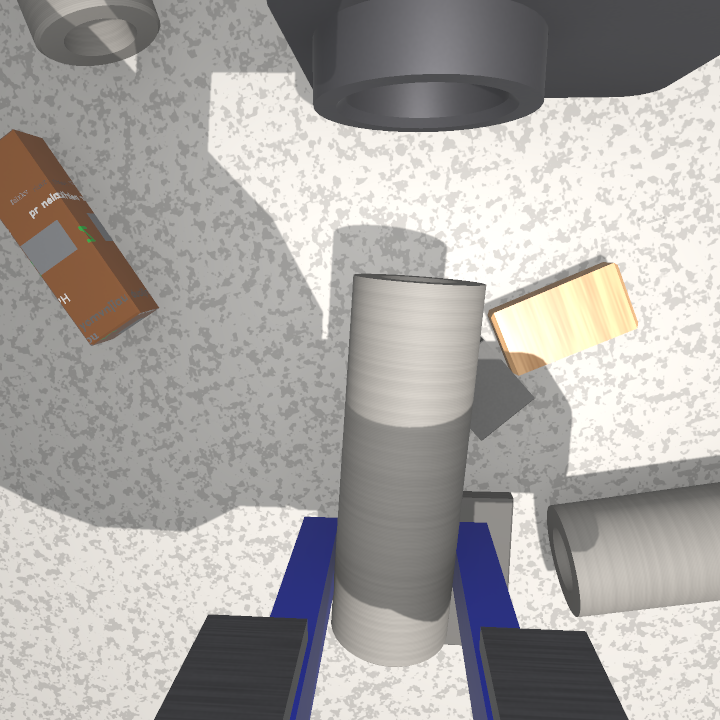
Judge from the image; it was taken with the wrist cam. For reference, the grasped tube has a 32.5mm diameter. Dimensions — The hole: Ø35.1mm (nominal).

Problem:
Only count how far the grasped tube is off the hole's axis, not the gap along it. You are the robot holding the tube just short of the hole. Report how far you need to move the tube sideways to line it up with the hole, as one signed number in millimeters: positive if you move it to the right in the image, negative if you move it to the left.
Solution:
+0.7 mm

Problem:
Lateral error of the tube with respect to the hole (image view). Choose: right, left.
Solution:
Left

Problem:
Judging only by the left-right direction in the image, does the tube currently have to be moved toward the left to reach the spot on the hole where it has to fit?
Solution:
No

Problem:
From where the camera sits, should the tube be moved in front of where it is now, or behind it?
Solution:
in front

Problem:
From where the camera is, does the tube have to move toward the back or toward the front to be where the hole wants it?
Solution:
front

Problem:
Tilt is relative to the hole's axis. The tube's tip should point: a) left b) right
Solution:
a

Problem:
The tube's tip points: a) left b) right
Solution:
b

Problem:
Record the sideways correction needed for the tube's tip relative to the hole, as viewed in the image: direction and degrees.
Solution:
Left, 3.7°
